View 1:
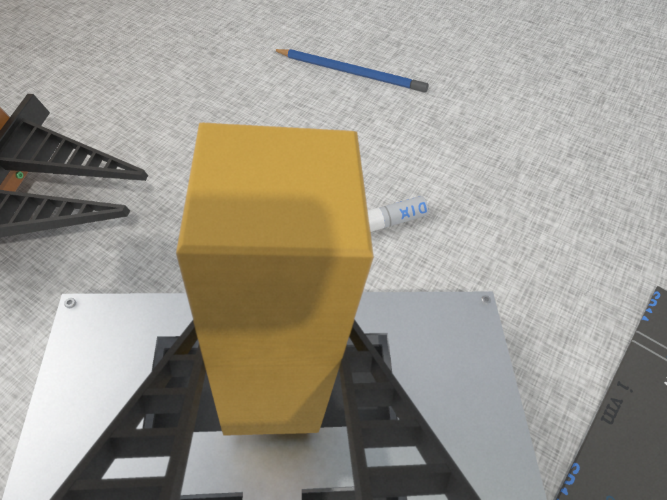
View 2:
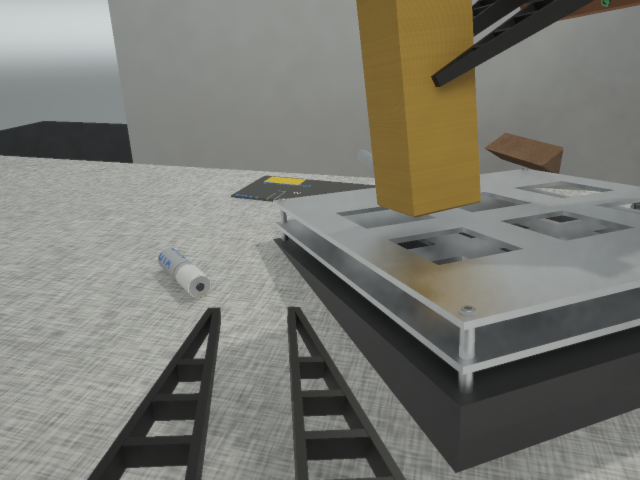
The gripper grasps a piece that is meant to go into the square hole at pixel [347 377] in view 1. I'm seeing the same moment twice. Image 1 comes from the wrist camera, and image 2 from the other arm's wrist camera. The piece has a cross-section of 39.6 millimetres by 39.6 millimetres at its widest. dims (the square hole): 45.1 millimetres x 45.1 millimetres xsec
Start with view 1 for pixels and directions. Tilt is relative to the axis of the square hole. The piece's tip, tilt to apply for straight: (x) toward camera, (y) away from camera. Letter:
y
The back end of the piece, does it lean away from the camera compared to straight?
Yes
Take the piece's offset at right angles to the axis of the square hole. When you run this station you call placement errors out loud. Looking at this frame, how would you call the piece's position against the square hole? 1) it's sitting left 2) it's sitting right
1
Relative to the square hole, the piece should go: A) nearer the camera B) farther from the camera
B
